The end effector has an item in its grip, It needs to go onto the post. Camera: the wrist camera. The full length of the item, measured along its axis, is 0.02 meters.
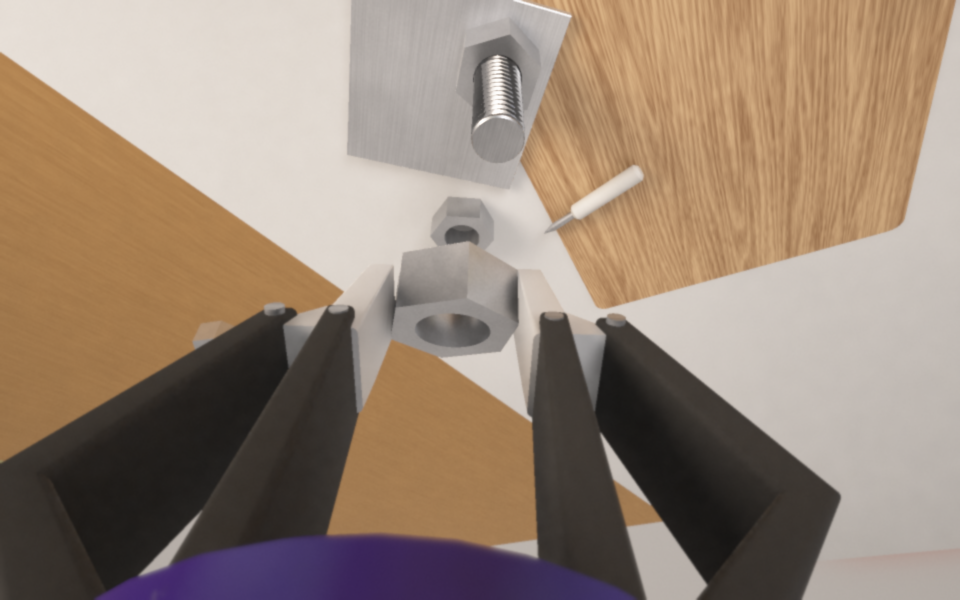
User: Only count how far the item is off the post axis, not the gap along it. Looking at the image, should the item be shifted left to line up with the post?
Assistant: No
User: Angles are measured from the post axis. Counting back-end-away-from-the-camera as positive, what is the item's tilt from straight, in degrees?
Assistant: 8.9 degrees
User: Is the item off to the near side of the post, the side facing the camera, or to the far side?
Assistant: far
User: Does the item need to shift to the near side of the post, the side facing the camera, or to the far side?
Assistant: near
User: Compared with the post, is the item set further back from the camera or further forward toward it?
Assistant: Further back
